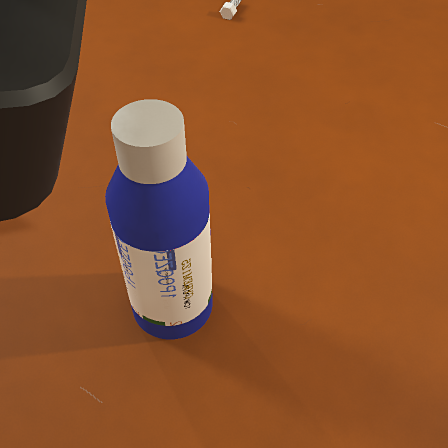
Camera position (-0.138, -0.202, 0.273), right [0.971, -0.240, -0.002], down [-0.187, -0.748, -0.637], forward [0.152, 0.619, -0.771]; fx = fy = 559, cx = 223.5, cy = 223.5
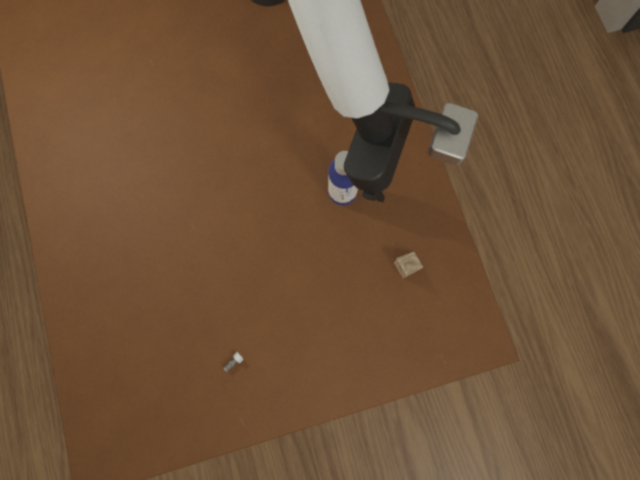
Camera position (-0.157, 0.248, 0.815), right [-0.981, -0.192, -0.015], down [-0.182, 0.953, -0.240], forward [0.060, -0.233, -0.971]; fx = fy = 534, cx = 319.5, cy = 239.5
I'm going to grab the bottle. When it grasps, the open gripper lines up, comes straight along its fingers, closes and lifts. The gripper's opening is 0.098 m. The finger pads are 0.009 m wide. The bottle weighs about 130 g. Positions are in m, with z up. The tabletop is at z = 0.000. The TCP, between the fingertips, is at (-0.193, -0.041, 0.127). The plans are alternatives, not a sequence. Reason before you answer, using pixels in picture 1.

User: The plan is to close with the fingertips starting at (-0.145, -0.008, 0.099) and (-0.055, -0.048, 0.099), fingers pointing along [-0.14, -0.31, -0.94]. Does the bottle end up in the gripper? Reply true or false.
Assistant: Open fingertips: (108, 152) and (325, 178)
Their height above the table: 0.099 m
Way in: clear.
The fingers overlap it by 0.010 m from their tips.
They meet a corner or a slope.
That's too steep for friction to hold.
Answer: false

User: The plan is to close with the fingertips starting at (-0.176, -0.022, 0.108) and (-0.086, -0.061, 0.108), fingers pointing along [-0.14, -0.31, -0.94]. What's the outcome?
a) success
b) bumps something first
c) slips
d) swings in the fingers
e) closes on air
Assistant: Open fingertips: (32, 169) and (267, 198)
Their height above the table: 0.108 m
Way in: clear.
The fingers overlap it by 0.027 m from their tips.
Width at the pads: 0.027 m
Once gripped, the pads press on it head-on.
Weight: about 130 g
Center of mass: (164, 241)
The pads can hold that.
Answer: a

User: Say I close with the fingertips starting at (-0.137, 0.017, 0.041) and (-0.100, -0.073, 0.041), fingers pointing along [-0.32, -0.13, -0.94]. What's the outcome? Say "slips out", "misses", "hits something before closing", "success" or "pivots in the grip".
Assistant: Open fingertips: (133, 195) and (238, 318)
Their height above the table: 0.041 m
Way in: the body of the gripper hits the bottle at (177, 111).
Answer: hits something before closing

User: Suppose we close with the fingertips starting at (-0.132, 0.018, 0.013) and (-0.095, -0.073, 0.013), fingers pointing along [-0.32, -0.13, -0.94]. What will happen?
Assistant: Open fingertips: (147, 224) and (247, 343)
Their height above the table: 0.013 m
Way in: the body of the gripper hits the bottle at (193, 163).
Answer: The body of the gripper hits the bottle on the way in.

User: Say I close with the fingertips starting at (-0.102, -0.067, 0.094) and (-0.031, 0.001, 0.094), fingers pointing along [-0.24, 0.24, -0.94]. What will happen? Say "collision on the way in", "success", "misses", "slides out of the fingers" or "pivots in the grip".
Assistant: Open fingertips: (233, 239) and (335, 107)
Their height above the table: 0.094 m
Way in: clear.
Between the pads: nothing. They close 0.024 m to the side of it.
Answer: misses

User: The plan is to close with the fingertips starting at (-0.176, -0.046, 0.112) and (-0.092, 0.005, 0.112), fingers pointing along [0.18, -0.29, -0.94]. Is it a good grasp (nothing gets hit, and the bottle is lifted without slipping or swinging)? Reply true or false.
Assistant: Open fingertips: (32, 205) and (214, 92)
Their height above the table: 0.112 m
Way in: clear.
The fingers overlap it by 0.014 m from their tips.
They meet a corner or a slope.
That's too steep for friction to hold.
Answer: false
